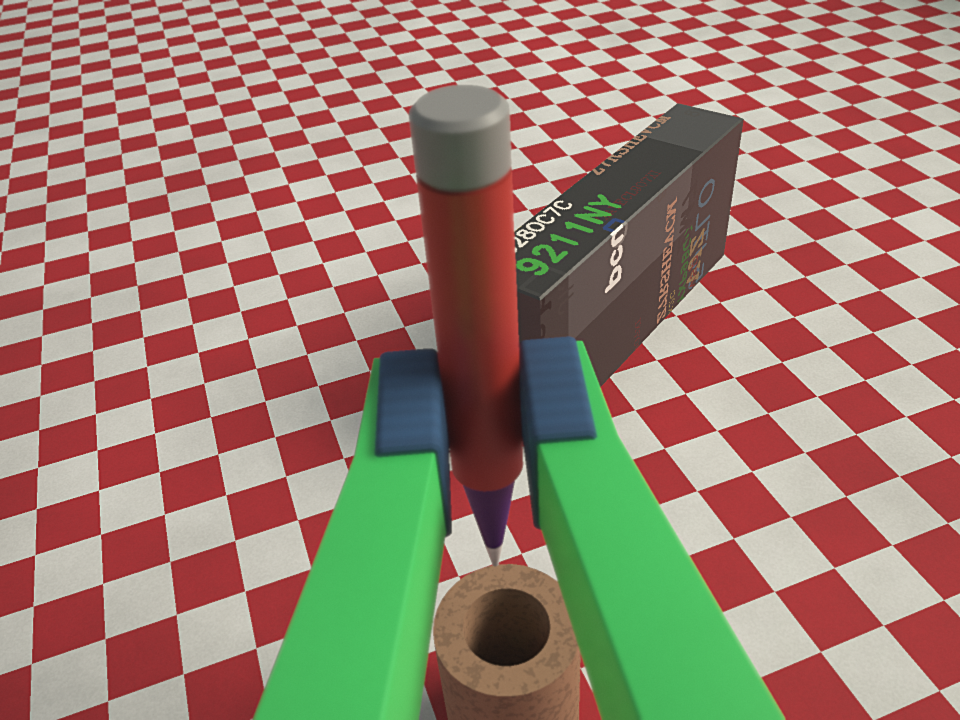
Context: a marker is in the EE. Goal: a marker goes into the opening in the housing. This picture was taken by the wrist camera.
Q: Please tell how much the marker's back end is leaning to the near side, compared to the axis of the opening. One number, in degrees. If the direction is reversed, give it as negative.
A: 0
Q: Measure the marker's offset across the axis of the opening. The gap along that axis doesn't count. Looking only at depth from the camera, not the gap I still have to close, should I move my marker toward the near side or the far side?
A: Toward the near side.
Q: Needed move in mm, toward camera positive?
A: 7.8 mm
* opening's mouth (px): (506, 625)
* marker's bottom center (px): (495, 563)
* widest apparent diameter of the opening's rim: 87 px
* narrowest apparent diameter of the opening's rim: 78 px
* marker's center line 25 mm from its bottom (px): (488, 481)
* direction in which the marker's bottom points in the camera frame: [0.07, 0.76, 0.65]
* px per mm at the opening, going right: 4.9
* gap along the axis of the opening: 10.2 mm
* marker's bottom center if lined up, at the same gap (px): (504, 596)
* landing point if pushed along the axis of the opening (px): (497, 593)
